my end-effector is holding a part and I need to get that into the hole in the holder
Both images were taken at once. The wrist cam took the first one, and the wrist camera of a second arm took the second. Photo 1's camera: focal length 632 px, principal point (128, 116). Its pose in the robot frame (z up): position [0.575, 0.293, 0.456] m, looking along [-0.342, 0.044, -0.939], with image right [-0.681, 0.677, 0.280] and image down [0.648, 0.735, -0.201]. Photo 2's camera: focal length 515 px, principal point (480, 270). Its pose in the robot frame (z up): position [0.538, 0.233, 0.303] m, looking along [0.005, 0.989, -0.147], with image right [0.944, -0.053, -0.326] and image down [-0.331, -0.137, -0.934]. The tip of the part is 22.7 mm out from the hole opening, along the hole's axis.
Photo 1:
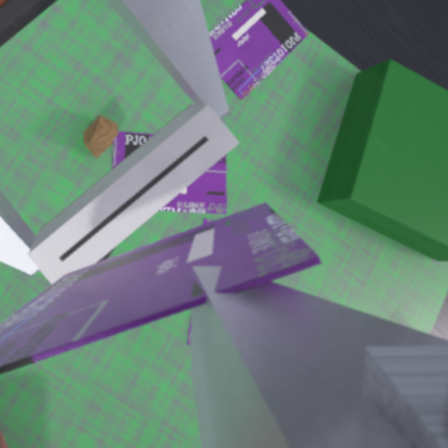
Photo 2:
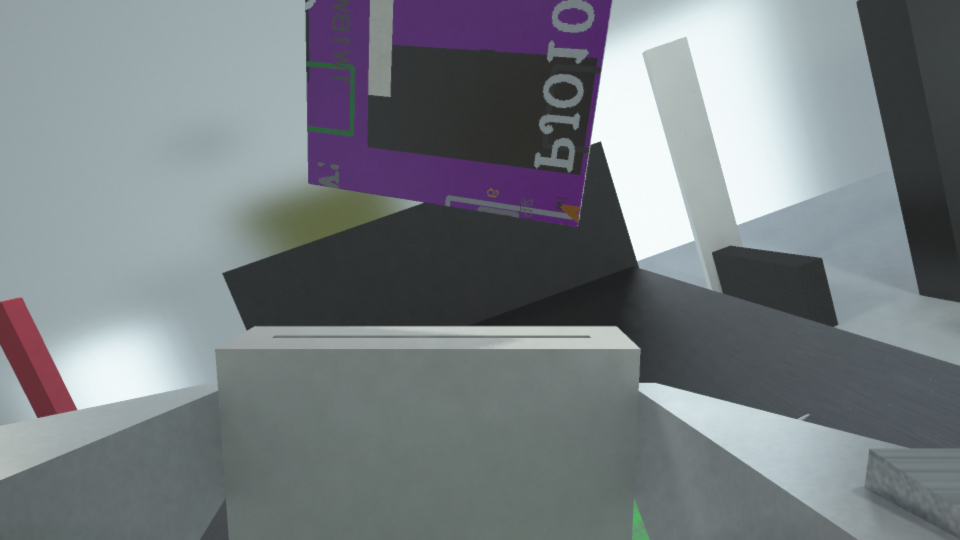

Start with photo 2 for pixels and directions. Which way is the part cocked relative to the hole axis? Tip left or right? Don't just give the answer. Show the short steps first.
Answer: Tip at (432, 203)
30 mm back along its center line: (443, 26)
If it were straight, that would be at (430, 32)
The difference has a component of 12.4 px right
At about 5.84 px/mm, that's 12.4 / 5.84 = 2.1 mm
Its back end leans asin(2.1 / 30) = 4° that way, so its tip points left
Answer: left
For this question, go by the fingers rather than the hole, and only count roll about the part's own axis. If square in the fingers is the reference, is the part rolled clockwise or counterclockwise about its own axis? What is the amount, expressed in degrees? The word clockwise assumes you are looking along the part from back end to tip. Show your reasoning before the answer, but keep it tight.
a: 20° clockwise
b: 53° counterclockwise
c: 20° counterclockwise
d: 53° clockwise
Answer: Across its tip, its midline runs from (315, 184) to (569, 225)
Square in the fingers, that would run from (347, 180) to (549, 234)
So it's rolled about 20° counterclockwise
Answer: c
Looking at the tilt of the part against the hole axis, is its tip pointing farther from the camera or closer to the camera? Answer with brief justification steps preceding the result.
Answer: If it were straight, the part would be seen about 89° from end-on
It's seen about 79° from end-on
Its back end leans 89 - 79 = 10° closer to the camera, so its tip points farther from the camera
Answer: farther
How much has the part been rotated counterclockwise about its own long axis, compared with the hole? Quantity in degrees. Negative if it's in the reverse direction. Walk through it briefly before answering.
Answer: Across its tip, its midline runs from (315, 184) to (569, 225)
Matched to the hole, that would run from (293, 191) to (570, 215)
So it's rolled about 19° clockwise
Answer: -19
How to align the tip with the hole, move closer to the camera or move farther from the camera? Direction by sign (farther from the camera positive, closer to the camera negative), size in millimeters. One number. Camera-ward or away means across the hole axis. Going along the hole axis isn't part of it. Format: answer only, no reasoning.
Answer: -9.6
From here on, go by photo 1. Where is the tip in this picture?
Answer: (164, 240)
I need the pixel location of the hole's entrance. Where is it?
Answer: (133, 198)
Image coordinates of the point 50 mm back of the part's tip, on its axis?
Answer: (139, 278)
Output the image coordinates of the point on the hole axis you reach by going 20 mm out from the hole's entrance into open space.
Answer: (137, 210)
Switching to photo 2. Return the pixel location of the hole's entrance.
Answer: (431, 336)
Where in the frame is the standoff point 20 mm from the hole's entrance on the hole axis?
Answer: (430, 220)
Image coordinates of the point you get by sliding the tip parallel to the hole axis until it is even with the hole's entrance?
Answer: (434, 323)
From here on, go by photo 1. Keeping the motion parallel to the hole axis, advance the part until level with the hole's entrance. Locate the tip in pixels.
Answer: (156, 223)
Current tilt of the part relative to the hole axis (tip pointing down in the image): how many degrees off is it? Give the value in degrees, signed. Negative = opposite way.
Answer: 5
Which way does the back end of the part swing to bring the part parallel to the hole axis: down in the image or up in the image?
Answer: down
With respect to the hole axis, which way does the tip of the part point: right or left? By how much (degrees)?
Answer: right, 11°
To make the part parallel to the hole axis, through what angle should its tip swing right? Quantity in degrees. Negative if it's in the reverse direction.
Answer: -11
